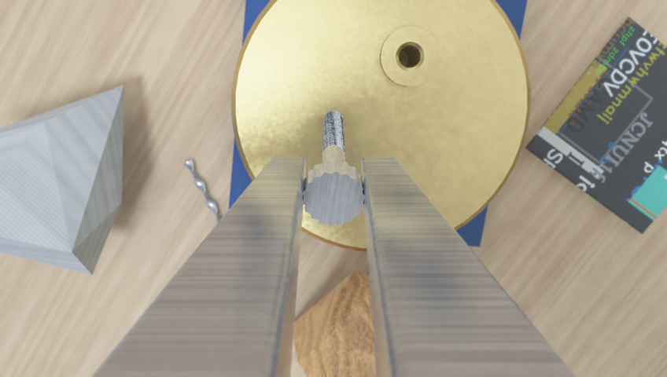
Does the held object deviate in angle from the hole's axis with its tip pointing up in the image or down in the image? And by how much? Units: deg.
Up, 19 degrees
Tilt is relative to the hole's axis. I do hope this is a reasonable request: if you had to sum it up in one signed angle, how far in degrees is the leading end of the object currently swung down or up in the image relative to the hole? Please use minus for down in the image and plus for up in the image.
+19°
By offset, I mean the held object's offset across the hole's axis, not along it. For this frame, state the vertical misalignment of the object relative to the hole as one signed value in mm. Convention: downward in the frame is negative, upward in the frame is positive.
-16 mm
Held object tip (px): (333, 119)
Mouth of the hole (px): (410, 56)
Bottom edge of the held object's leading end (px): (333, 128)
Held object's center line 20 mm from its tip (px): (333, 156)
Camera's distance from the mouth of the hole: 13.6 cm
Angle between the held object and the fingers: 0 degrees
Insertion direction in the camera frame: [0.00, -0.21, 0.98]
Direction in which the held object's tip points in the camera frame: [0.00, -0.52, 0.85]
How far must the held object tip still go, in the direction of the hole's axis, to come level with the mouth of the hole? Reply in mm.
Hard to tell from nearly end-on: about 1 to 16 mm. A look from the side would settle it.
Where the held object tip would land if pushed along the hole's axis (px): (333, 117)
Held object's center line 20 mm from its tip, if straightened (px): (333, 126)
